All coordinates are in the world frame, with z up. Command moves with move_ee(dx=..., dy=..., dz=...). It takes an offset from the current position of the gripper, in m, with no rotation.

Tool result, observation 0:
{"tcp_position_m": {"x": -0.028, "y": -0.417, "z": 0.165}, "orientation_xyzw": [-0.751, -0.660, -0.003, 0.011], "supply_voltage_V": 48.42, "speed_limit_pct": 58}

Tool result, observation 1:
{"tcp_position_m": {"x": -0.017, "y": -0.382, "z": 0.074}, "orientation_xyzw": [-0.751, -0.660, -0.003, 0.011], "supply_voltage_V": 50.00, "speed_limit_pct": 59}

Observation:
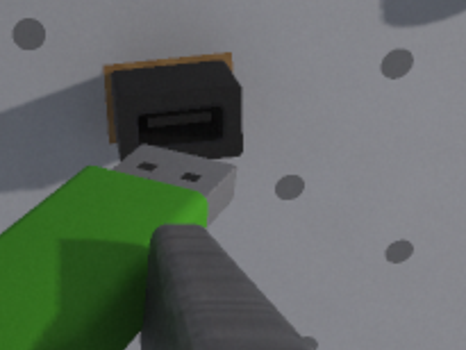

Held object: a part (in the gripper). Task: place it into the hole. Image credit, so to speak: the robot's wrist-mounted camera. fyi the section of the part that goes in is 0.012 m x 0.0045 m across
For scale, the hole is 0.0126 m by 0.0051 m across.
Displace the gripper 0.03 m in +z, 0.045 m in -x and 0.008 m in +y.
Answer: move_ee(dx=-0.045, dy=0.008, dz=0.030)
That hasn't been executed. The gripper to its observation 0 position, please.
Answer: move_ee(dx=-0.011, dy=-0.035, dz=0.091)
